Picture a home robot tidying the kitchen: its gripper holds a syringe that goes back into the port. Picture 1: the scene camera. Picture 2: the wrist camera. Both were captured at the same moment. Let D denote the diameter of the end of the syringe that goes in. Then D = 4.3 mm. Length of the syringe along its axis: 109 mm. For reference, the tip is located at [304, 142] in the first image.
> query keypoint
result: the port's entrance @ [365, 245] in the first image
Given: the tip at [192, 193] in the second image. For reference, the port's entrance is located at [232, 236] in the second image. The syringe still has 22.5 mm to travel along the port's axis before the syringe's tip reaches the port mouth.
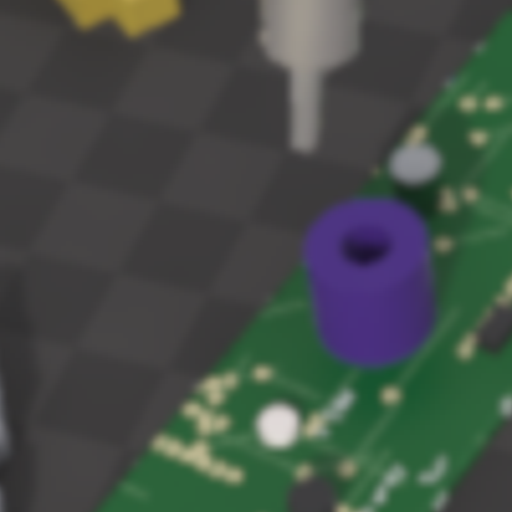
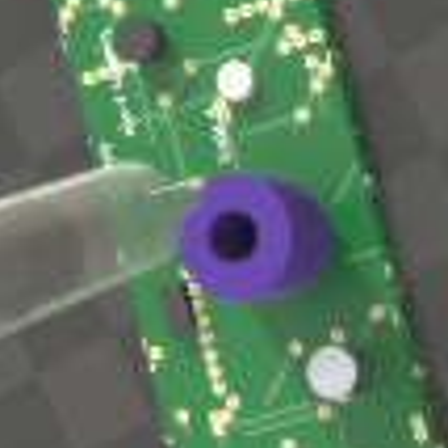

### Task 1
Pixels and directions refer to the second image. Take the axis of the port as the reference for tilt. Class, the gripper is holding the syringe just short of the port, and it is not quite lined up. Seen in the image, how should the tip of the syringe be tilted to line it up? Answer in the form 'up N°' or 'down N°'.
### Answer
down 11°

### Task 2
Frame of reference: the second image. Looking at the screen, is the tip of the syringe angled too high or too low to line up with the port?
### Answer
Too high

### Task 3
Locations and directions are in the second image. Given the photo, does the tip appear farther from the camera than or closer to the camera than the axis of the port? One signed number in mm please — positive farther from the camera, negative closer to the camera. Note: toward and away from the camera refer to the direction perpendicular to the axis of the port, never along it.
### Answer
-3.3

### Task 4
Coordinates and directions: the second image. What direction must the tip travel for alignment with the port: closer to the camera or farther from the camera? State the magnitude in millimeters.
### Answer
farther, 3.3 mm
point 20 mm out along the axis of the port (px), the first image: [351, 149]
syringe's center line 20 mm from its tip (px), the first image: [310, 27]
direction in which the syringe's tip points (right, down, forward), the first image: [-0.12, 0.82, 0.56]
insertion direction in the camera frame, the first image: [0.02, 0.75, 0.66]
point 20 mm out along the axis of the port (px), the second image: [174, 233]
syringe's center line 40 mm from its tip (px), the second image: [46, 249]
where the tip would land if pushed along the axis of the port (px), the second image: [257, 200]
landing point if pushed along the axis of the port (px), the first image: [322, 250]
